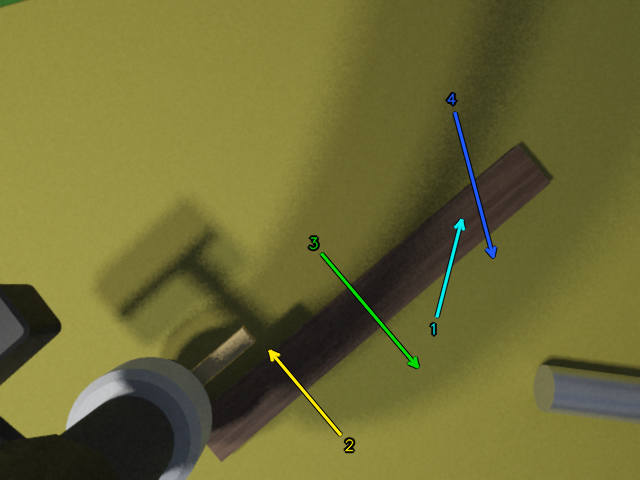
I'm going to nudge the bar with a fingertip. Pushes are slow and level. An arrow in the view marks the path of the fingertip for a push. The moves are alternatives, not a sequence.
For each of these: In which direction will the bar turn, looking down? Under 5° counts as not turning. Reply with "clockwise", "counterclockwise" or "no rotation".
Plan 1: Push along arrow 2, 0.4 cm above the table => clockwise
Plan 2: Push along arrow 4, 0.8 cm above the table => clockwise
